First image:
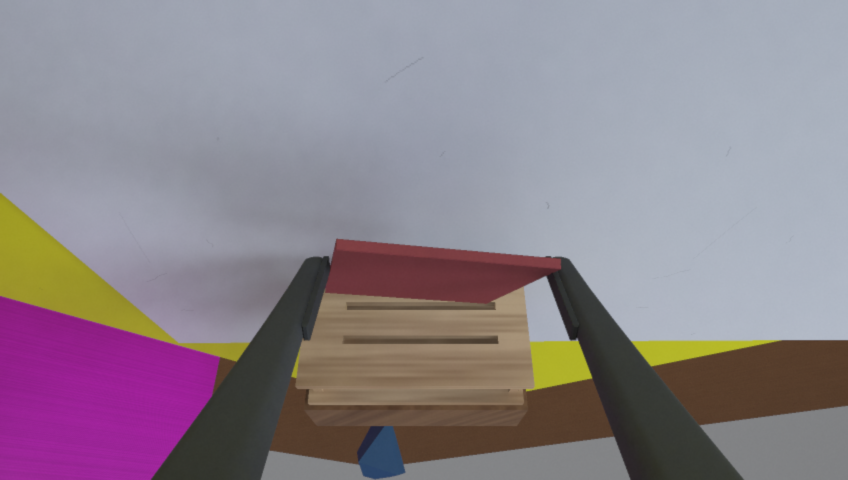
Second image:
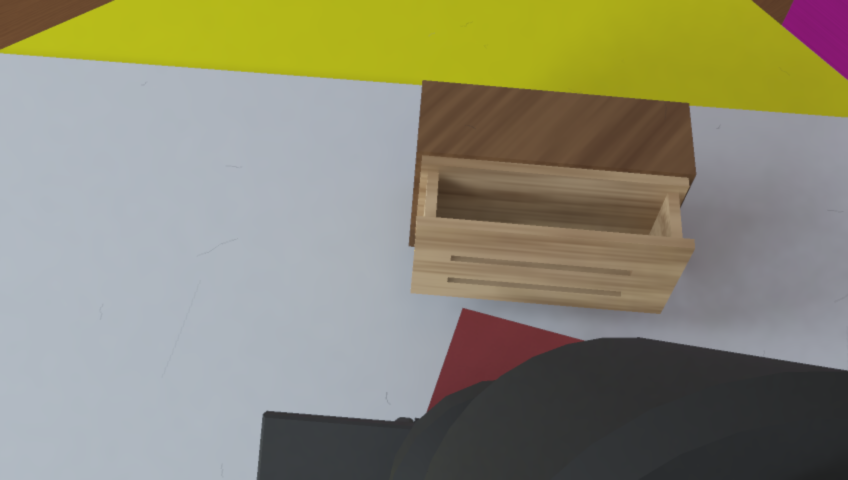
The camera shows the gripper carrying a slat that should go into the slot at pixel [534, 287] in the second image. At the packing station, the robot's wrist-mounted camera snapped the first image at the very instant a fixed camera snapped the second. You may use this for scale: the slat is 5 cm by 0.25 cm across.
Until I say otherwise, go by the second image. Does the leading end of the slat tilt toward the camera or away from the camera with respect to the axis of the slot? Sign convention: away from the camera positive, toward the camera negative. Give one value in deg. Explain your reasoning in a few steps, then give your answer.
Leading end at (549,333)
10 mm back along its center line: (543,359)
If it were straight, that would be at (549,366)
The difference has a component of 4.7 px toward the camera
At about 1.64 px/mm, that's 4.7 / 1.64 = 2.9 mm
Its back end leans asin(2.9 / 10) = 17° that way, so its leading end points away from the camera
So: 17

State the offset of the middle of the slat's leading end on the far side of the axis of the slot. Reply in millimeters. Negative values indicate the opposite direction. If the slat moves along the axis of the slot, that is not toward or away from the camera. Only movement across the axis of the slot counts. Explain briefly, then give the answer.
The second image: leading end at (549,333), slot at (534,287)
The first image: leading end at (408,294), slot at (420,306)
Let g be the gap along the axis, d the offset away from the second image's camera, and s the offset to the right in the second image
s ≈ 4.2 mm
In the second image it looks 12.8 mm out along the axis: 0.86 g + 0.5 d = 12.8
In the first image it looks 3.5 mm out along the axis: 0.41 g + 0.9 d - 0.13 s = 3.5
Solving: g = 16.7 mm, d = -3.1 mm
So: -3.1

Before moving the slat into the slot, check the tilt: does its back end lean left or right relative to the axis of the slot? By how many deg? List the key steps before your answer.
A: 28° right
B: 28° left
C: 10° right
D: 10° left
Leading end at (549,333)
10 mm back along its center line: (543,359)
If it were straight, that would be at (549,366)
The difference has a component of 6.7 px left
At about 3.74 px/mm, that's 6.7 / 3.74 = 1.8 mm
Its back end leans asin(1.8 / 10) = 10° that way, so its leading end points right
So: D
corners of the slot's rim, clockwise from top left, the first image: (346,302), (495,302), (495,309), (345,309)
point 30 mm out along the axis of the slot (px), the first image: (420,263)
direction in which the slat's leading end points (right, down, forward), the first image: [-0.22, 0.27, 0.94]
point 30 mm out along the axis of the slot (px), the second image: (534,382)
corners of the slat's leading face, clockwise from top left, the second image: (462,307), (640,354), (638,360), (461,313)
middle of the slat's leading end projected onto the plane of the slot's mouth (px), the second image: (549,281)
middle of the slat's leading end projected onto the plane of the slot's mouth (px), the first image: (409,316)
